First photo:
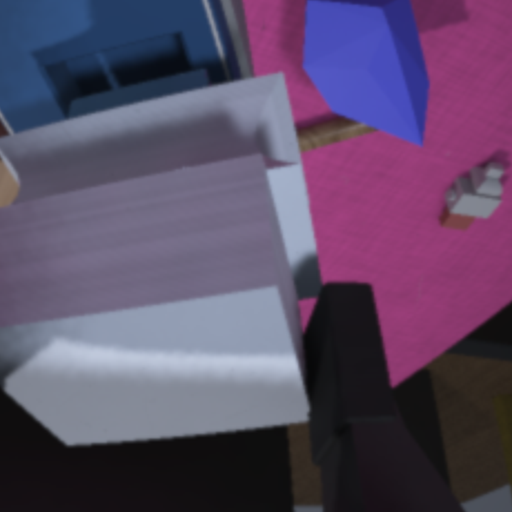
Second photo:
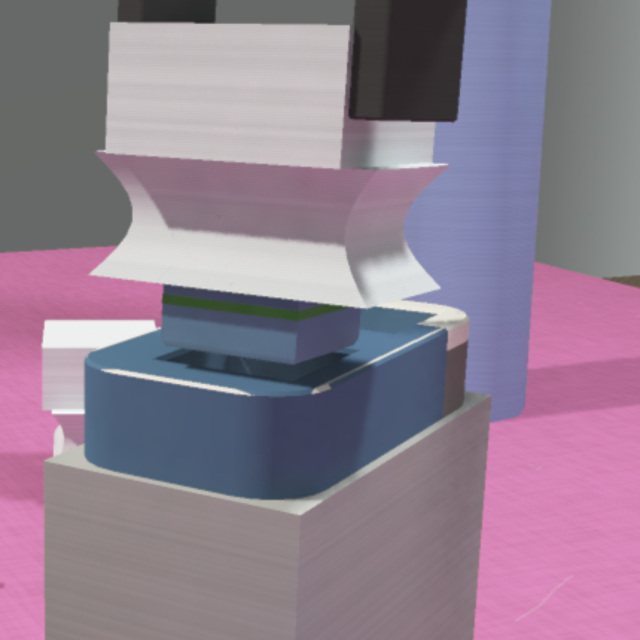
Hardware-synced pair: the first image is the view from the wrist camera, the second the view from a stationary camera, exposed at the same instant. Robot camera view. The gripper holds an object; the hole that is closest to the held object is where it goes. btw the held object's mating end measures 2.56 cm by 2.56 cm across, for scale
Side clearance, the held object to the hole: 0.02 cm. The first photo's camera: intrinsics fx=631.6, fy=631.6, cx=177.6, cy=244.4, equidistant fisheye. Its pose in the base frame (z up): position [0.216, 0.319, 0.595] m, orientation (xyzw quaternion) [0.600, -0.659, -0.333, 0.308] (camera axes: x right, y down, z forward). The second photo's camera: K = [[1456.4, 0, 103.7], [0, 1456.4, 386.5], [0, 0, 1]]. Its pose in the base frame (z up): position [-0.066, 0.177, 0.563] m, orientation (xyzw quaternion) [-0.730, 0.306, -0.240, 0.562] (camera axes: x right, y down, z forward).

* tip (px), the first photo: [158, 132]
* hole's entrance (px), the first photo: [131, 103]
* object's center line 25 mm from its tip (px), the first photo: [153, 230]
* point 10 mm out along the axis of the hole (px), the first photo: [129, 139]
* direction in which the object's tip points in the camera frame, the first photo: [0.01, -0.77, 0.63]
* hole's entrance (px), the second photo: [257, 354]
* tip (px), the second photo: [260, 345]
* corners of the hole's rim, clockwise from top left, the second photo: [158, 358], [229, 332], [354, 350], [290, 379]
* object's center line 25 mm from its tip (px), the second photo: [269, 202]
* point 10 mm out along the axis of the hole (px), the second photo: [259, 299]
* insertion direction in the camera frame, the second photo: [-0.01, 0.97, 0.25]
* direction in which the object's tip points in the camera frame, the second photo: [-0.04, 0.98, 0.21]
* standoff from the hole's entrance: 3.2 mm
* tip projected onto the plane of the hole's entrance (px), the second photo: [260, 363]
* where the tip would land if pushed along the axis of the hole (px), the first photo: [158, 121]
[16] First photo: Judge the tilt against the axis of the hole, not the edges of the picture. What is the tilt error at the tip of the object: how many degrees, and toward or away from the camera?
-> 3° away from the camera
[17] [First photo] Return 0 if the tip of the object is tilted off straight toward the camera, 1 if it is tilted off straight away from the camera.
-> 1
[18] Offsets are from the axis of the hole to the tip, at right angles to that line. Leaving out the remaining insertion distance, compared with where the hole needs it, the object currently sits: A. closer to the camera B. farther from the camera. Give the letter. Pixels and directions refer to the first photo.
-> B
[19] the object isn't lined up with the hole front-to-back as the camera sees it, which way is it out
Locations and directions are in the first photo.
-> back, away from the camera
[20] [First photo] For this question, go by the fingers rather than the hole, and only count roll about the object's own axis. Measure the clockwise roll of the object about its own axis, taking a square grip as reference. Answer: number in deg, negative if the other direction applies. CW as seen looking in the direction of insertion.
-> -19
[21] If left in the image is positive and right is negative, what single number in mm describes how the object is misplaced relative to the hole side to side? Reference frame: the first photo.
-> -5.3 mm
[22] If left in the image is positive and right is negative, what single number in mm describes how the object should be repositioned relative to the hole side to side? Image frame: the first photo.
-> +5.3 mm
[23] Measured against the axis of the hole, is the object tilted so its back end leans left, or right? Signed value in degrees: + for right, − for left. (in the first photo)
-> -1
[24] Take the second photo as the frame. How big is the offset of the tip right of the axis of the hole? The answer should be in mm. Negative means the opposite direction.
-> 0.5
